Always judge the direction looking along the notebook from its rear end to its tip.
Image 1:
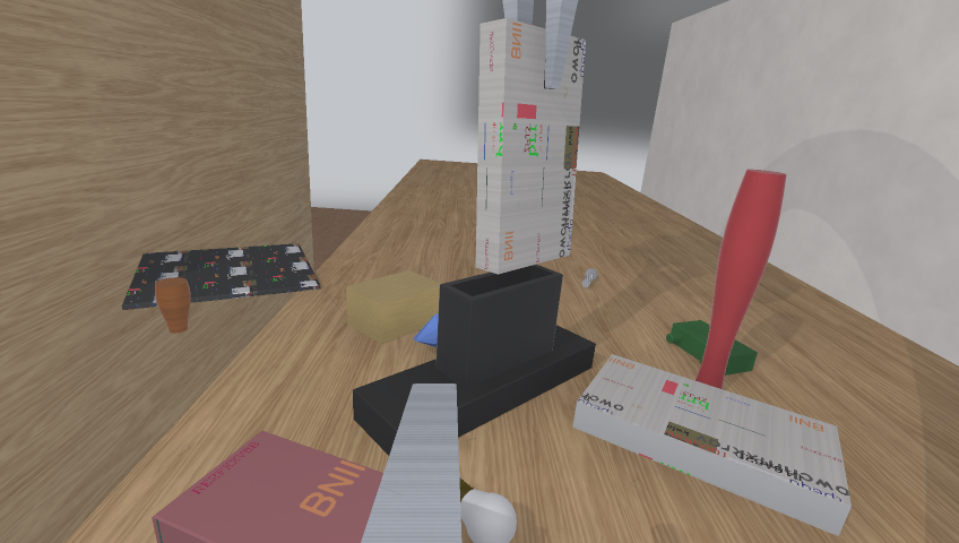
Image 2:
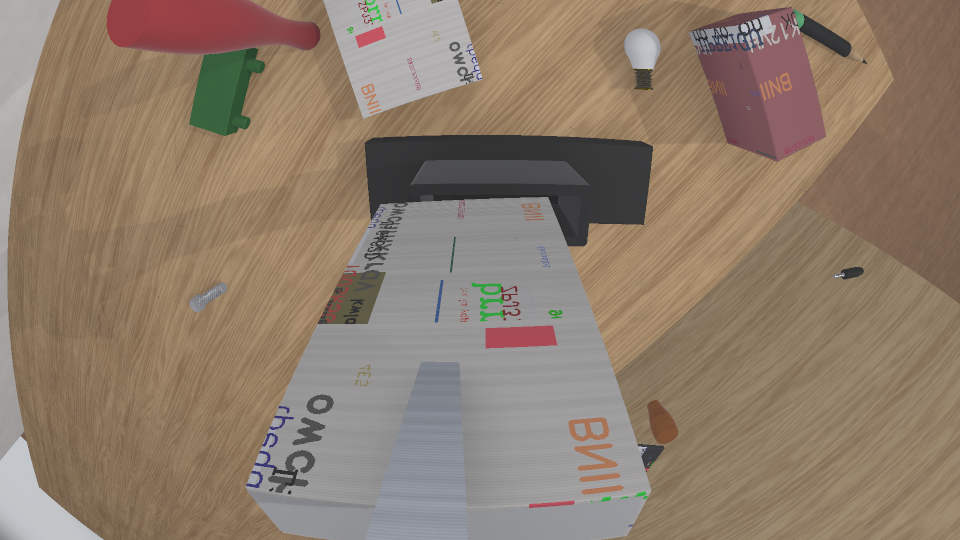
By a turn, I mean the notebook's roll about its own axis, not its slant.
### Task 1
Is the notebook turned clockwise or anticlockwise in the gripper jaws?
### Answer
Anticlockwise
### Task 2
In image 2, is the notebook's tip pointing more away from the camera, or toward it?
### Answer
Away
